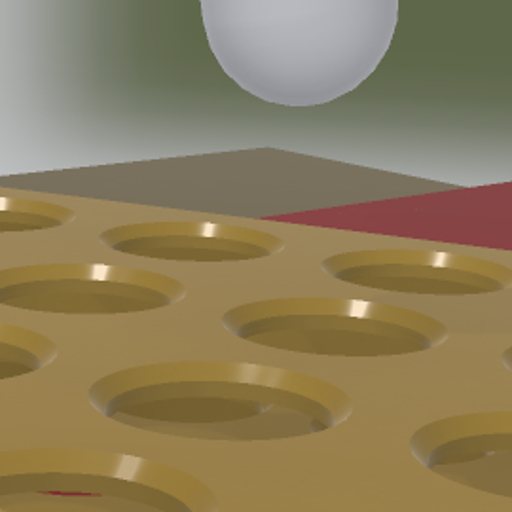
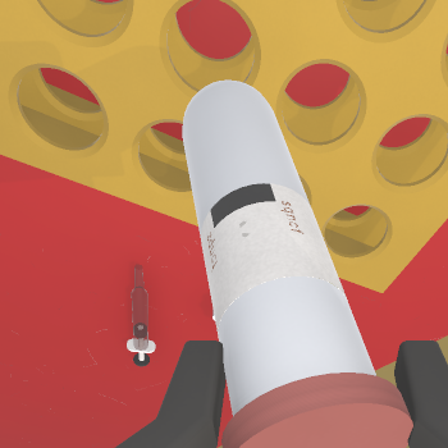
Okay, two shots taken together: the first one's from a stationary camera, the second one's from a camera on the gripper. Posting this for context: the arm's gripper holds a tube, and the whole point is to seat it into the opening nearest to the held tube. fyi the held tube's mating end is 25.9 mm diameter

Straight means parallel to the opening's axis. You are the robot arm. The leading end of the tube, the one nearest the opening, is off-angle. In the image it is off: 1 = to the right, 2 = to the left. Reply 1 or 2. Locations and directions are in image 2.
2
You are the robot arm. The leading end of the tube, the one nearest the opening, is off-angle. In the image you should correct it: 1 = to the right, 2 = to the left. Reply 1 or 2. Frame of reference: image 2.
1
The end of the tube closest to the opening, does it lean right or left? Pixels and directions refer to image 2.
It leans left.
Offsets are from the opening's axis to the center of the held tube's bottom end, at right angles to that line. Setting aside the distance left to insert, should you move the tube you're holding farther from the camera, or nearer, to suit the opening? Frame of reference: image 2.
Nearer
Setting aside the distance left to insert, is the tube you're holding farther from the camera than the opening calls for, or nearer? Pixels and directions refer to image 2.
Farther
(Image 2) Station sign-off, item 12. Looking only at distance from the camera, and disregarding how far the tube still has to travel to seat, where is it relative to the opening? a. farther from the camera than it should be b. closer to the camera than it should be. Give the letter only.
a
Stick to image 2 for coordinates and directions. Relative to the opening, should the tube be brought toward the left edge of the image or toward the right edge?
It should be brought toward the left edge.
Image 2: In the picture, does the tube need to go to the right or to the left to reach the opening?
It needs to go to the left.
